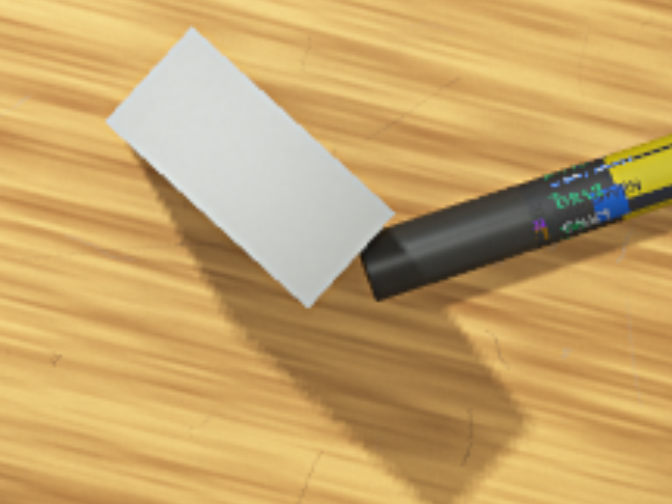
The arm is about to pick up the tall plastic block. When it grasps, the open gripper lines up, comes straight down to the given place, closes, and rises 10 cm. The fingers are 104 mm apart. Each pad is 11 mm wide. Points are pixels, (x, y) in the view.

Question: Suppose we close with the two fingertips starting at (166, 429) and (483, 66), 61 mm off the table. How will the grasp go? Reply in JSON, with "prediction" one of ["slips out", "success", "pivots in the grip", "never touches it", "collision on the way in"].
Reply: {"prediction": "success"}
